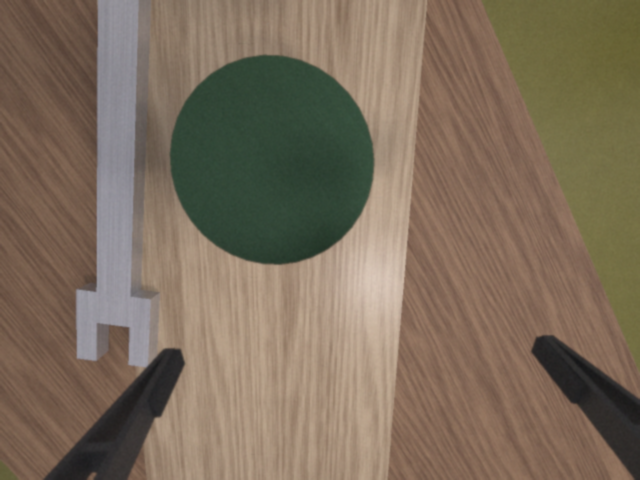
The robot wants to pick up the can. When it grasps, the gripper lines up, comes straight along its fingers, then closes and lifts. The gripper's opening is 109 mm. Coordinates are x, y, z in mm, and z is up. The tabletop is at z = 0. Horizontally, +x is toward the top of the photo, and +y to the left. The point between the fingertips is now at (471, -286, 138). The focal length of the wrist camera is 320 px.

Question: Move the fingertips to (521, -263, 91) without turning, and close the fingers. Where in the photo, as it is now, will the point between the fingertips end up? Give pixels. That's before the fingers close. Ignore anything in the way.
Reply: (293, 183)

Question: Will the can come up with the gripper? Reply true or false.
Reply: true

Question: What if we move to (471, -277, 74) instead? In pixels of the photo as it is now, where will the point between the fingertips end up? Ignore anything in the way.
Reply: (327, 281)

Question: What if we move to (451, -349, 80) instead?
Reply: (469, 323)

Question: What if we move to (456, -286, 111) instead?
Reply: (348, 347)

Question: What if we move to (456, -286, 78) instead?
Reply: (342, 312)
